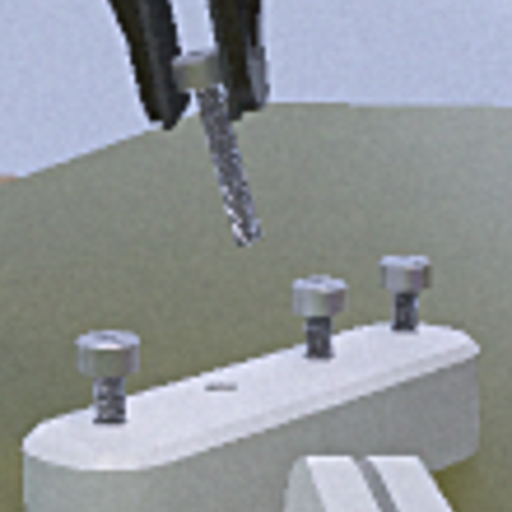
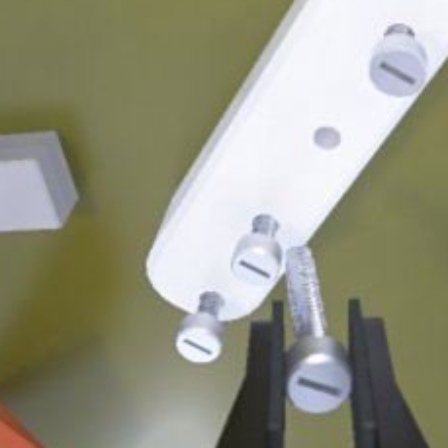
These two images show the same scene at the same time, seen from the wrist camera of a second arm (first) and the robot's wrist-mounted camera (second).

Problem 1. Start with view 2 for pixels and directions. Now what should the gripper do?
Tilt the gripped bolt's back end 11 degrees left and 10 degrees away from the camera, pivoting on its tip. Move the gripped bolt 2 mm right and 10 mm toward the camera. Then push it straight in.
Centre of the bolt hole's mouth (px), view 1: x=221, y=387
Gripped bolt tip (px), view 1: x=249, y=241
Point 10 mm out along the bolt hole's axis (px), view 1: x=220, y=327
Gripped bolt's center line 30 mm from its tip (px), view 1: x=201, y=67
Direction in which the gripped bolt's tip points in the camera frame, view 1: [0.29, 0.92, 0.26]
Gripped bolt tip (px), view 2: x=298, y=256
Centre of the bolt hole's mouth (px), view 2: x=327, y=138
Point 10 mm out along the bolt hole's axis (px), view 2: x=322, y=168
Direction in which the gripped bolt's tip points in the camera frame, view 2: [-0.08, -0.33, 0.94]
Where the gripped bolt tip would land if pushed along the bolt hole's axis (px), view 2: x=311, y=179
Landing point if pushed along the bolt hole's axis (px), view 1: x=251, y=372
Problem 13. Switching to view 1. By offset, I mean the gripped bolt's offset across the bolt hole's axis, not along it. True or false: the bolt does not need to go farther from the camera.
True
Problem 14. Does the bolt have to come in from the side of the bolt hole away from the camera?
Yes
